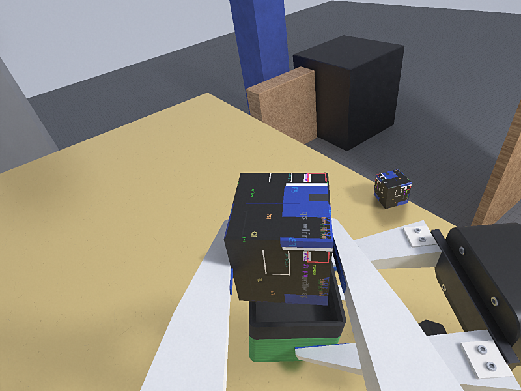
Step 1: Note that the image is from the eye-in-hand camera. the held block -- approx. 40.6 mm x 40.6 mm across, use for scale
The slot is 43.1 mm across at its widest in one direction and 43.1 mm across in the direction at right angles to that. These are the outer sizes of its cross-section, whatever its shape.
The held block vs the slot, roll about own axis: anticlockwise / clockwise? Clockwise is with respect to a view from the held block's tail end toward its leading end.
clockwise
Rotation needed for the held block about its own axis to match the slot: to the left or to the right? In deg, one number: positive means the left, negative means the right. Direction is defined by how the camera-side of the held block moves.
-8
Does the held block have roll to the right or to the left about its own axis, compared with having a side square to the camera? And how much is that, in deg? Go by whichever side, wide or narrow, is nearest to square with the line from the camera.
6° left
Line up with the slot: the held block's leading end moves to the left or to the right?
right
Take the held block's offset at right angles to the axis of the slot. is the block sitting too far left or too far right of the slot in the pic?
too far left
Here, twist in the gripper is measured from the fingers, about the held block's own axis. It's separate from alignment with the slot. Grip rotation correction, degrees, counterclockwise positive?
+8°
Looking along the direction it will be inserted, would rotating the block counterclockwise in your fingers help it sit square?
Yes
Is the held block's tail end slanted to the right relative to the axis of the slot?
no
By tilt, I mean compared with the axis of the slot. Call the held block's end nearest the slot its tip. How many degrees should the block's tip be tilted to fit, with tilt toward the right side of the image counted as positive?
-6°
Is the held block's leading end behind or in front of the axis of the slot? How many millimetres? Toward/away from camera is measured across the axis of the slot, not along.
7 mm in front
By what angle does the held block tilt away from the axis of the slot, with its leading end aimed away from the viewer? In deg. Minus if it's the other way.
2
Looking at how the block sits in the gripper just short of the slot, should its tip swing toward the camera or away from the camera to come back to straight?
Its tip should swing 2° toward the camera.
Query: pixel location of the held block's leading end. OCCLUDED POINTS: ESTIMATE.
[284, 267]
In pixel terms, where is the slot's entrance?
[293, 283]
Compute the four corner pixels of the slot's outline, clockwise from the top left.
[254, 254], [324, 253], [338, 318], [256, 320]
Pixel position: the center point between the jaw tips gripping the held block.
[280, 220]
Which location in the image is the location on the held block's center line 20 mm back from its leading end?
[283, 241]
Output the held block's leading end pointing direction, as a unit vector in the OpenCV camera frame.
[0.09, 0.75, 0.66]
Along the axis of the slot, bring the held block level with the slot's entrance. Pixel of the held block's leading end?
[282, 293]
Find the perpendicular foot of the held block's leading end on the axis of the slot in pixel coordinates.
[296, 257]
